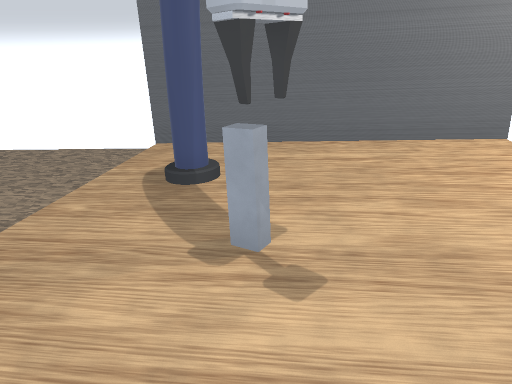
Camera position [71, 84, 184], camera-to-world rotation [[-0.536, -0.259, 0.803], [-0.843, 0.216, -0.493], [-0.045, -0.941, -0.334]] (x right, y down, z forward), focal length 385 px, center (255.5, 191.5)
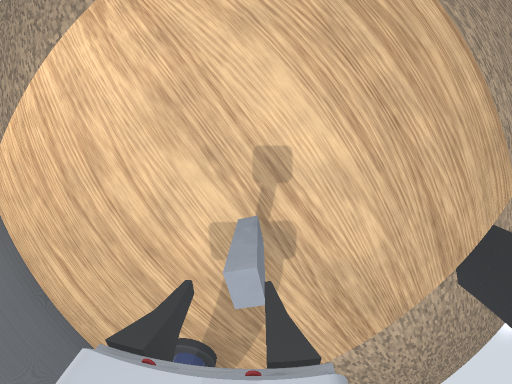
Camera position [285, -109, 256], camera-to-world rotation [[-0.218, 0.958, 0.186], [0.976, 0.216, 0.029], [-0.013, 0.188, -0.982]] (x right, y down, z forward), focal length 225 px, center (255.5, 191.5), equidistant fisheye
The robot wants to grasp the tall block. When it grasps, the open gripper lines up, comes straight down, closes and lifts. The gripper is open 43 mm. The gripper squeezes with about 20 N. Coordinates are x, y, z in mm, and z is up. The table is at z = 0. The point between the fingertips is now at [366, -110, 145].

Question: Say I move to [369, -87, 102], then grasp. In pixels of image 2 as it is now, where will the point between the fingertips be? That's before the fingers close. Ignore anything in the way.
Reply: [263, 264]

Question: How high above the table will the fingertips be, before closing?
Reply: 102 mm

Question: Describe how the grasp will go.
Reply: A finger hits the tall block on the way in.
